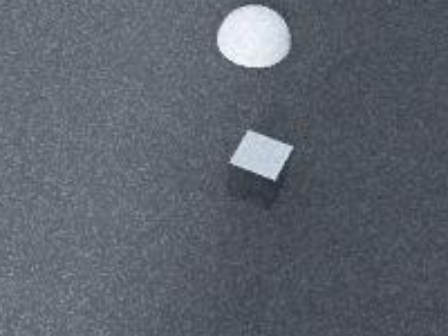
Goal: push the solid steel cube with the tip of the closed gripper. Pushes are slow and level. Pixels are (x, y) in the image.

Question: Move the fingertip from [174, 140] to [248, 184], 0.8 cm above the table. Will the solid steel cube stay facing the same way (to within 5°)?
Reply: No.

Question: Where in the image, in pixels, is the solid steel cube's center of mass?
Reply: [258, 170]
